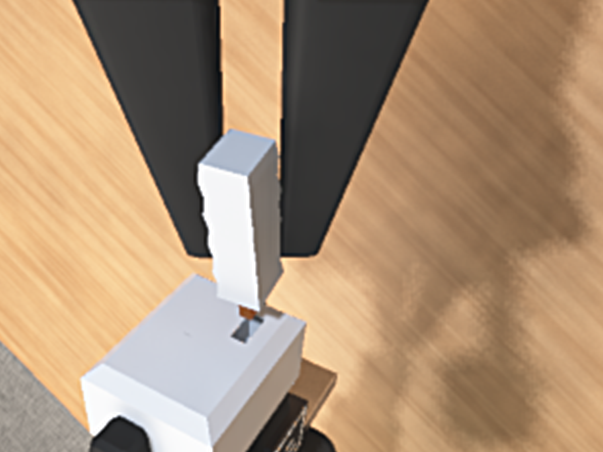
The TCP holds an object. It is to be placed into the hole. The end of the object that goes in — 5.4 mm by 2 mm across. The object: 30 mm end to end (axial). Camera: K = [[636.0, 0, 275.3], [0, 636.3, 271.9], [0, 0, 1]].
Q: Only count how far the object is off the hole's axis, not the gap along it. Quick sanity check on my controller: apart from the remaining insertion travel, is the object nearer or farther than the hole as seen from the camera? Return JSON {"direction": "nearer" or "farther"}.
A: {"direction": "farther"}
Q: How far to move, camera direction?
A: 1.3 mm toward the camera.
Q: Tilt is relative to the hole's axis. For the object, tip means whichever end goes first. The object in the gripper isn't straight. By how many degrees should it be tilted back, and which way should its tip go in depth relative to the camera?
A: 7°, tip toward the camera
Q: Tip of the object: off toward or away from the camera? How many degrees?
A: Away, 7°
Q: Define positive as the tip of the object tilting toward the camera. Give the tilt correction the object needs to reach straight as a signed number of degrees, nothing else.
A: 7
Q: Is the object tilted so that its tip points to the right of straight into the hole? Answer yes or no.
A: yes
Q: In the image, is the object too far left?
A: No
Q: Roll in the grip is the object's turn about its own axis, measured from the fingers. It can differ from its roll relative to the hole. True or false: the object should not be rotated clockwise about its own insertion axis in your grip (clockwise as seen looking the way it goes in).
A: True
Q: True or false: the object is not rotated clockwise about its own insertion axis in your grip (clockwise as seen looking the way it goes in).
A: False
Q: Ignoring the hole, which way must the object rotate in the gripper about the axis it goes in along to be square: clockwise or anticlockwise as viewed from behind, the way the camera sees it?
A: anticlockwise
